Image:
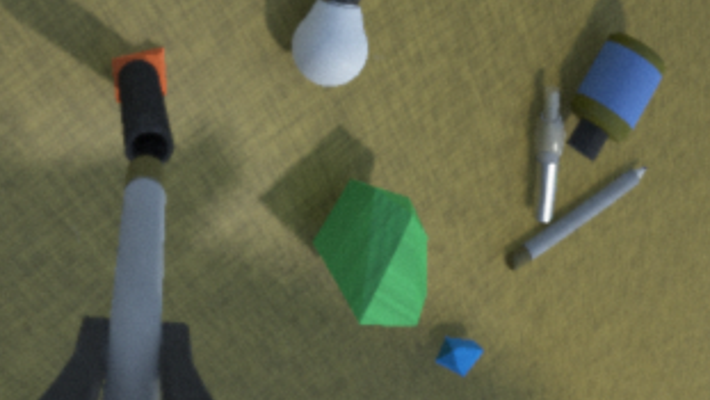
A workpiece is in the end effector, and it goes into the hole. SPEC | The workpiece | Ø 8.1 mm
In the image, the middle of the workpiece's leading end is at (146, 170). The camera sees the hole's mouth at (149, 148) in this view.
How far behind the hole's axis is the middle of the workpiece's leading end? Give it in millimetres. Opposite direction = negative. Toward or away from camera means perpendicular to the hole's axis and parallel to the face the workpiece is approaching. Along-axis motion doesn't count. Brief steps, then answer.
Leading end at (146, 170), hole at (149, 148)
Gap along the axis ≈ 16.3 mm
Pushed straight in, it lands at (140, 133)
Its miss has a component of 15.8 px toward the viewer
Scale that way ≈ 3.92 px/mm
Offset = 15.8 / 3.92 = 4.0 mm
=> -4.0
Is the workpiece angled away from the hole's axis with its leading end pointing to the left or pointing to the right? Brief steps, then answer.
Leading end at (146, 170)
50 mm back along its center line: (134, 337)
If it were straight, that would be at (169, 332)
The difference has a component of 35.3 px to the left
At about 6.43 px/mm, that's 35.3 / 6.43 = 5.5 mm
Its tail end leans asin(5.5 / 50) = 6° that way, so its leading end points to the right
=> Right
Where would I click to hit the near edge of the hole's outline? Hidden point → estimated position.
(146, 131)
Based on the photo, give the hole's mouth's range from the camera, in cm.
18.4 cm
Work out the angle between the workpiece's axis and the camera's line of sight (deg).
31 degrees
